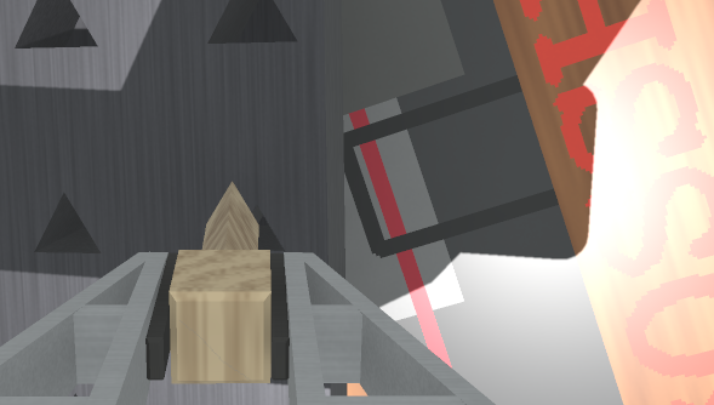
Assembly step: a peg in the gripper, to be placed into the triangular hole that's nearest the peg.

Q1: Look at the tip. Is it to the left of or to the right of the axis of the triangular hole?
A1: Left
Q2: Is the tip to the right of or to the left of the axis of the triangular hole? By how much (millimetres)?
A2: Left, 4 mm
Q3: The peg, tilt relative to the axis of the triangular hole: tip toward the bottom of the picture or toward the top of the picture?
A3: Up
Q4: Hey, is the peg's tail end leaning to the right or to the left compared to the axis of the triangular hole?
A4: Right
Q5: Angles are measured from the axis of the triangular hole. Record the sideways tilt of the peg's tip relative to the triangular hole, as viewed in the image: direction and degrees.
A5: Left, 11°
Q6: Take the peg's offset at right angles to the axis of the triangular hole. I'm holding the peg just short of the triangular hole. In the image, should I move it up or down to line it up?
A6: down
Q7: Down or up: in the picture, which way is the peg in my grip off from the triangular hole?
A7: up
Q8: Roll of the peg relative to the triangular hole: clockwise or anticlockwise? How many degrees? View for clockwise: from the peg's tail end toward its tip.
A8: Clockwise, 3 deg
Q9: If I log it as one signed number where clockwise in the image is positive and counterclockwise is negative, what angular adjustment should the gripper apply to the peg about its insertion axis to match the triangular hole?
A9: -3°
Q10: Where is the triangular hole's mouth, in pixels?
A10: [257, 235]
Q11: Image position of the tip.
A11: [232, 209]
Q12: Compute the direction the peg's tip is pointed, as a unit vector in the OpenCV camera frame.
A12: [-0.02, -0.28, 0.96]
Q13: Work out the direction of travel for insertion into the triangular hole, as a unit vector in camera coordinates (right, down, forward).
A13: [0.18, -0.14, 0.97]
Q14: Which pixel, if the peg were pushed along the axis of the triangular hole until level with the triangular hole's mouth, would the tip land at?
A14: [238, 204]
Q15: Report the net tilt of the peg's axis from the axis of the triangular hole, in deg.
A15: 14 deg
